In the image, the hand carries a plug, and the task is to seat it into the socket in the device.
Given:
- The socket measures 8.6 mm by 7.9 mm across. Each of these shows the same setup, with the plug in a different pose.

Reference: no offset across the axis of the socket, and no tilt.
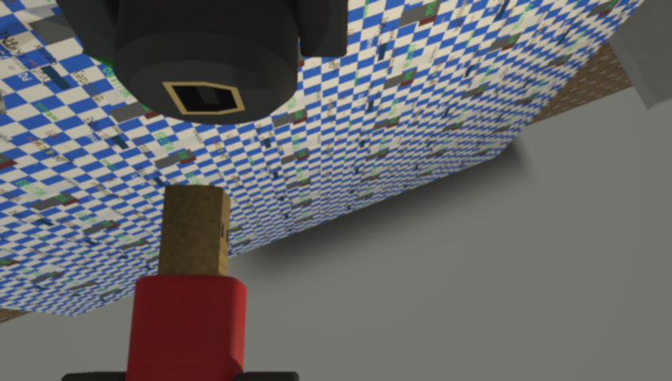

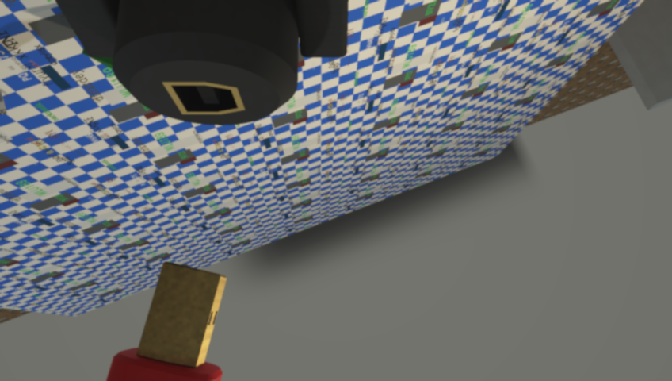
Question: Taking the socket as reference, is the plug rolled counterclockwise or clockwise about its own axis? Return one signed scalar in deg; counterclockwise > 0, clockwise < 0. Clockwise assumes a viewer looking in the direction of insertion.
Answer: -3

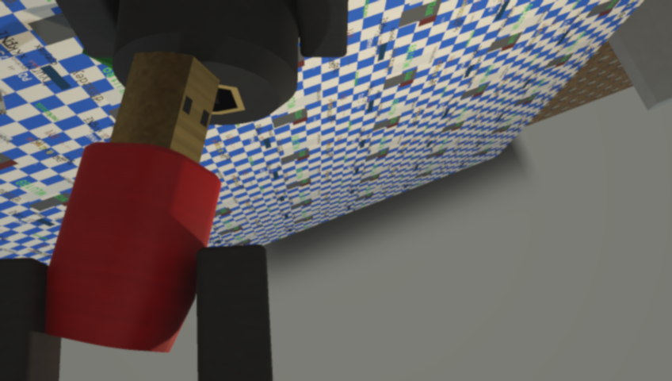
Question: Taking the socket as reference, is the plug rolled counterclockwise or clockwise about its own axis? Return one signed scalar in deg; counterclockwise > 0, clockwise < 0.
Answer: 20

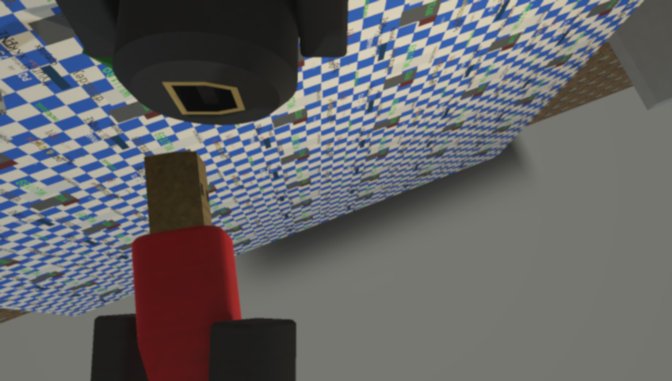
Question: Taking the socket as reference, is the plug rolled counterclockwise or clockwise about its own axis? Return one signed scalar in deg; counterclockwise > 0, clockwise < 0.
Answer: 0

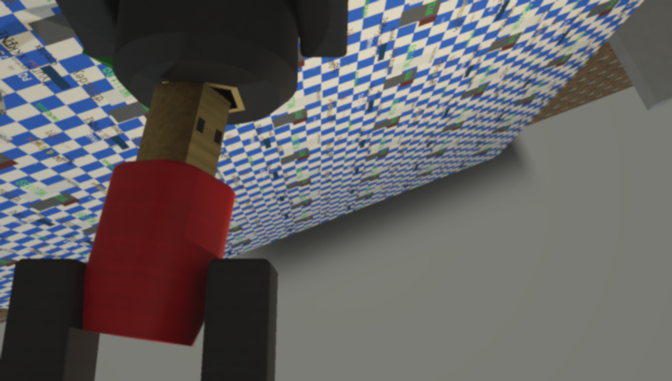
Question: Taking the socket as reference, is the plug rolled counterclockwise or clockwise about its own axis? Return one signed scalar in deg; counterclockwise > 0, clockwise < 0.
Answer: 27

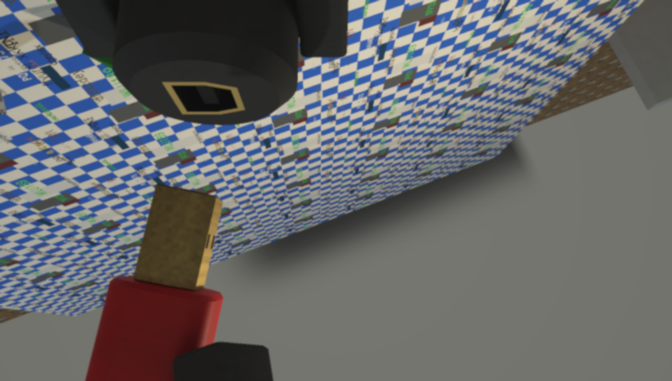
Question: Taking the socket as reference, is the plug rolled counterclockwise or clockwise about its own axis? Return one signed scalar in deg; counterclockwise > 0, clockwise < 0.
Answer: -3
